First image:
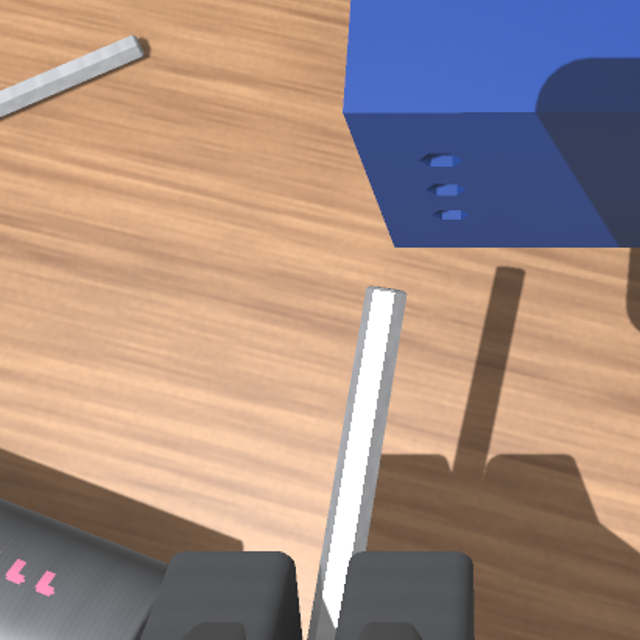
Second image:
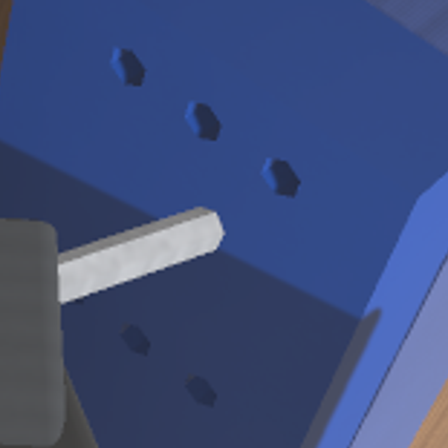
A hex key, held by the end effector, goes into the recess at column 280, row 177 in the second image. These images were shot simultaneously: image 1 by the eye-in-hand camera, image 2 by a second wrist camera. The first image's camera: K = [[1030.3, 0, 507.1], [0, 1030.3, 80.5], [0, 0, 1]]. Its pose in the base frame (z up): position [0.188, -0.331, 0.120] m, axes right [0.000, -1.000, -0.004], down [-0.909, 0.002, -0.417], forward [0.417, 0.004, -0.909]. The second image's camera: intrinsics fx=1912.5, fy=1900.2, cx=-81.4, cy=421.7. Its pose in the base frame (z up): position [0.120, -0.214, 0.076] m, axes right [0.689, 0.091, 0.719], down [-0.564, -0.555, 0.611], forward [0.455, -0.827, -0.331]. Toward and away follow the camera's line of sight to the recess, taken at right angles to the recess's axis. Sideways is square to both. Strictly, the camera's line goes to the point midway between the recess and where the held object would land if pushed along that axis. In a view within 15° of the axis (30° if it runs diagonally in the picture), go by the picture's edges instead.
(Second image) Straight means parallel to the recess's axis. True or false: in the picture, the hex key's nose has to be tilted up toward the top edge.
True

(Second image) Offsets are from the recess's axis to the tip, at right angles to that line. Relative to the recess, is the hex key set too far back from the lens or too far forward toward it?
Too far forward toward the lens, 4.1 mm.

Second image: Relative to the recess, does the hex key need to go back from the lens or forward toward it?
Back from the lens, 4.1 mm.
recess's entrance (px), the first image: (440, 160)
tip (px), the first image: (387, 288)
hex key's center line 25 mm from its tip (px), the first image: (333, 611)
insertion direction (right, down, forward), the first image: [0.00, -0.91, 0.42]
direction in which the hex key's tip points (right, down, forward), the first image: [0.15, -0.97, 0.17]
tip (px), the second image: (210, 227)
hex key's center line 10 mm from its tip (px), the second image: (105, 263)
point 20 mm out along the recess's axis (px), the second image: (117, 313)
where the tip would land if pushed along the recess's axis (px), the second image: (303, 150)
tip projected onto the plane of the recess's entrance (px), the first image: (393, 156)
